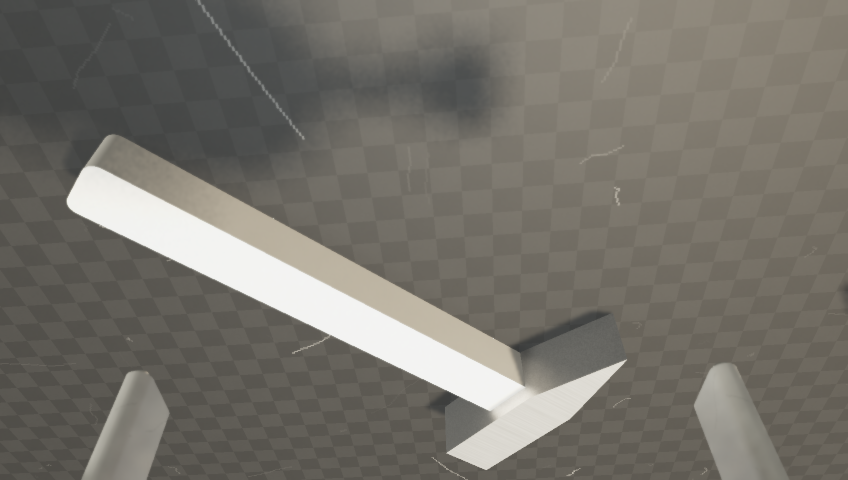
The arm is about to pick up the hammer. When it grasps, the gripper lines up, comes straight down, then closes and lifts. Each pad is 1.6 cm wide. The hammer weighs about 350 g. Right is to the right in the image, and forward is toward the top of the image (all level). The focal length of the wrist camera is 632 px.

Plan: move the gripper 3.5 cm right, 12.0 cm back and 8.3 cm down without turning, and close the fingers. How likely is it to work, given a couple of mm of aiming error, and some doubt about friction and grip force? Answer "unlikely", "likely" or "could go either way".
likely

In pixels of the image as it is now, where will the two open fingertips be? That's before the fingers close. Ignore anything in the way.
[382, 396] and [635, 393]

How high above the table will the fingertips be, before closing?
1.4 cm

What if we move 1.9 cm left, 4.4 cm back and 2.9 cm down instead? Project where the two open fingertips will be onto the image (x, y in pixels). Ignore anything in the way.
[168, 398] and [552, 393]

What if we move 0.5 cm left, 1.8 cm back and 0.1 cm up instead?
[162, 445] and [656, 439]

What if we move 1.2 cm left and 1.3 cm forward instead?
[81, 347] and [656, 339]
